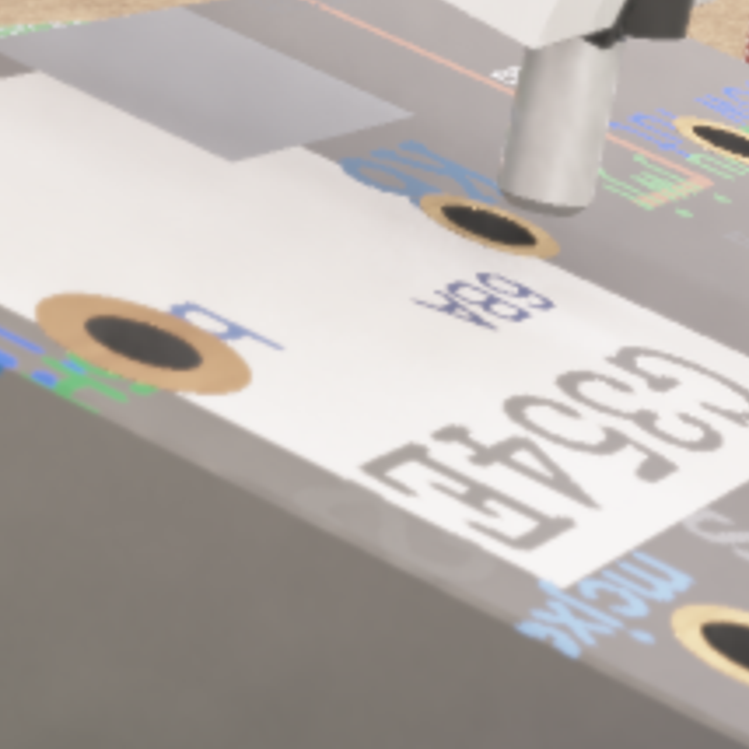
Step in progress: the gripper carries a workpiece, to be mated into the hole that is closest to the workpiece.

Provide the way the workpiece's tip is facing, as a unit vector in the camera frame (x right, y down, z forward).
[-0.17, 0.95, 0.26]

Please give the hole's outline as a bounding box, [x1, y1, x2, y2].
[440, 204, 537, 248]

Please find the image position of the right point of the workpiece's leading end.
(574, 214)

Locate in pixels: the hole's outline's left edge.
(440, 208)

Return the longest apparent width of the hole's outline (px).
103 px

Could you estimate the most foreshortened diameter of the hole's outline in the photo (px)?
28 px

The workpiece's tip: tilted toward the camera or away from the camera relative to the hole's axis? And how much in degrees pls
toward, 5°

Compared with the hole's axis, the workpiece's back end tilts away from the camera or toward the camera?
away

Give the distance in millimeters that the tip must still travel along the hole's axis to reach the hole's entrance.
4.0 mm

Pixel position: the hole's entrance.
(489, 226)

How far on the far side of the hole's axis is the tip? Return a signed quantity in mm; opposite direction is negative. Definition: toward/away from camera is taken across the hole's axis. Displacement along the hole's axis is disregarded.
-6.9

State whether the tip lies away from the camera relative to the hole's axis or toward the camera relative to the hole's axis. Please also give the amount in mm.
toward, 6.9 mm

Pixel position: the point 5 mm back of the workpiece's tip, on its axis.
(558, 121)

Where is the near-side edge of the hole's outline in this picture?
(484, 239)

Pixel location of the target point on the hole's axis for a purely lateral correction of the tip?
(512, 164)

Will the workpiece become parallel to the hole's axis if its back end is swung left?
no

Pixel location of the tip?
(541, 208)

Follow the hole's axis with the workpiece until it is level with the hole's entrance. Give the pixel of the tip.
(517, 271)

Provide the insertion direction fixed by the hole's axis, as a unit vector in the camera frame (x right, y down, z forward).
[-0.31, 0.88, 0.36]

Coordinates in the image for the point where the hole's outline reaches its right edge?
(537, 244)
